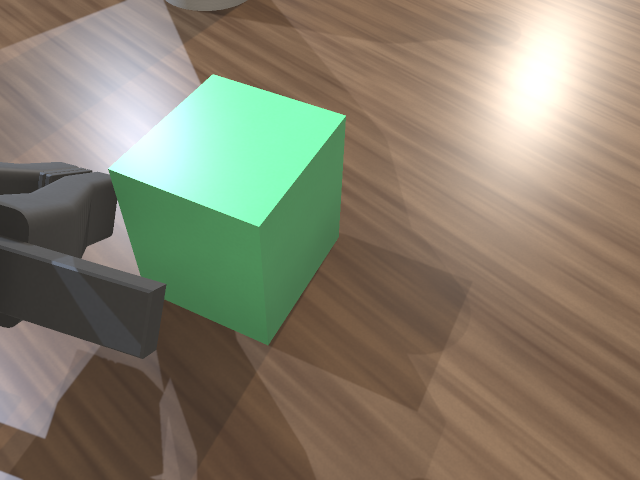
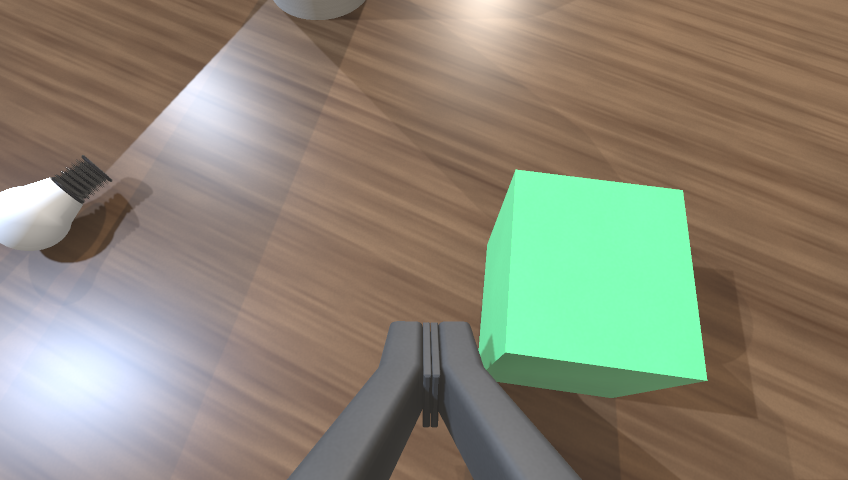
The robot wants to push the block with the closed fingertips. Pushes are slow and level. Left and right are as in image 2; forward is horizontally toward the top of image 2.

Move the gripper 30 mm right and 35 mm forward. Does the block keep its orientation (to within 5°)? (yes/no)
no

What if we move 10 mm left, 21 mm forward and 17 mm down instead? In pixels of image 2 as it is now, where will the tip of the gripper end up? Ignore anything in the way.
(399, 294)

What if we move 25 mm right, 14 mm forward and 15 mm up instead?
(521, 287)

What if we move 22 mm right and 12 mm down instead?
(498, 354)

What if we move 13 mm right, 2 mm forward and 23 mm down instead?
(464, 353)

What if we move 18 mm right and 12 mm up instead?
(499, 339)

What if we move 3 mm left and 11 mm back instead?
(419, 386)
